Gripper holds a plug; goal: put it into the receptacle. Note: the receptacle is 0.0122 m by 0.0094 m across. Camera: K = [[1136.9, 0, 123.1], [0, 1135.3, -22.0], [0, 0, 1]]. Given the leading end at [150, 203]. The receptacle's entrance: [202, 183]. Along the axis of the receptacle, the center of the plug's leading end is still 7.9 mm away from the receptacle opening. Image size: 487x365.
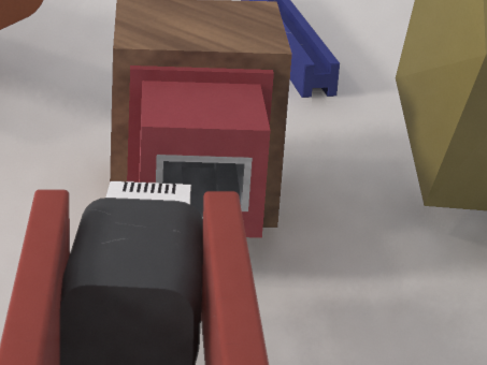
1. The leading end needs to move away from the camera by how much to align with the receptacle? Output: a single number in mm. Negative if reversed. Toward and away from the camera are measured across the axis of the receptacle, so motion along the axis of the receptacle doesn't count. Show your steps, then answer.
Leading end at [150, 203], receptacle at [202, 183]
Gap along the axis ≈ 7.9 mm
Pushed straight in, it lands at [150, 176]
Its miss has a component of 9.1 px toward the camera
Scale that way ≈ 5.79 px/mm
Offset = 9.1 / 5.79 = 1.6 mm
Answer: 1.6
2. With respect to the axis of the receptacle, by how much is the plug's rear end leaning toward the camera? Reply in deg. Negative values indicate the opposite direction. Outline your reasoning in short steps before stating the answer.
If it were straight, the plug would be seen about 31° from end-on
It's seen about 23° from end-on
Its rear end leans 31 - 23 = 8° toward the camera, so its leading end points away from the camera
Answer: 8
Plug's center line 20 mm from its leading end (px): [139, 265]
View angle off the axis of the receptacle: 30°
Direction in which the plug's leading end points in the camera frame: [0.09, -0.20, 0.98]
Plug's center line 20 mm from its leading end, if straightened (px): [150, 286]
